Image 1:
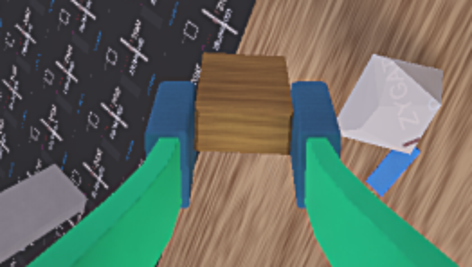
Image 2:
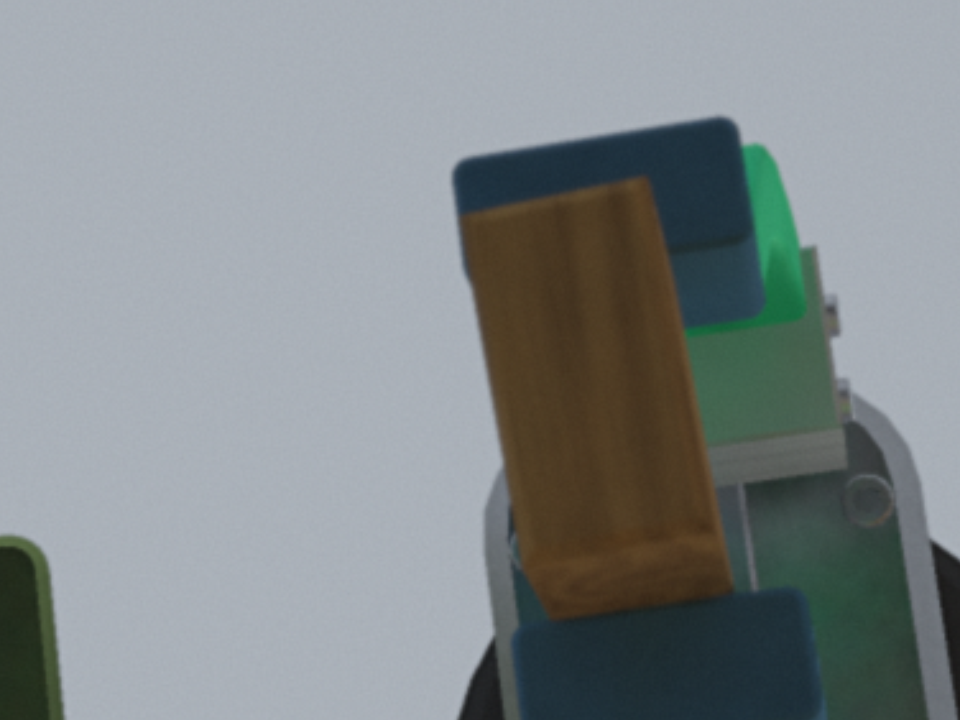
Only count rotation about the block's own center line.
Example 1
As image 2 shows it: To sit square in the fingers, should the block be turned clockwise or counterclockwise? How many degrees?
Clockwise, 3°
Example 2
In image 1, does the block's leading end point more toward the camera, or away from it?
Away
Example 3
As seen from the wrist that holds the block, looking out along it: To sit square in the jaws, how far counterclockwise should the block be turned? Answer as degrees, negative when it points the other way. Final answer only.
3
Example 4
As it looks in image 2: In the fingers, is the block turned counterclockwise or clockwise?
Counterclockwise
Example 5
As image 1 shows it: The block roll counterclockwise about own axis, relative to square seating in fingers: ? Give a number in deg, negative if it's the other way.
-3
